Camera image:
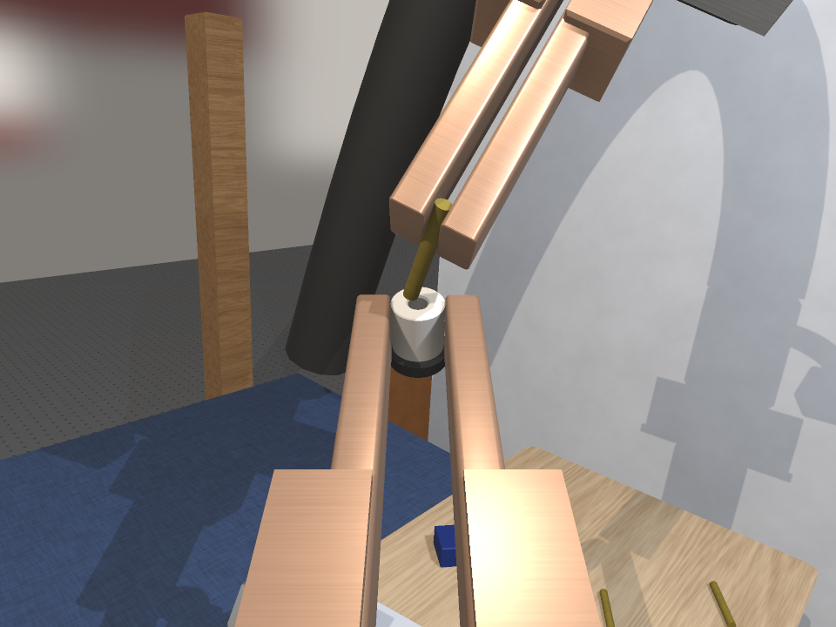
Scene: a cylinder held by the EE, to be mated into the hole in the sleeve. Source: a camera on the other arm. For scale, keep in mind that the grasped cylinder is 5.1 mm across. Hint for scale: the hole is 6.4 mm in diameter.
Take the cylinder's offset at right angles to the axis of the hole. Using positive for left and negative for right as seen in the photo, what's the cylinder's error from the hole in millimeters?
+2.3 mm

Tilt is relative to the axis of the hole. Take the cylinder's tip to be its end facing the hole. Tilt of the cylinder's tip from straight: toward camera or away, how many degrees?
Away, 9°

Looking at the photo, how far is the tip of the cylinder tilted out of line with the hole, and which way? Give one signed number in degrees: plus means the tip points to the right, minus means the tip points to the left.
-15°

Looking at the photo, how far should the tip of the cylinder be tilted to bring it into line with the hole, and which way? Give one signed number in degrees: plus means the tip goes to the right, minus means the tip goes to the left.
15°
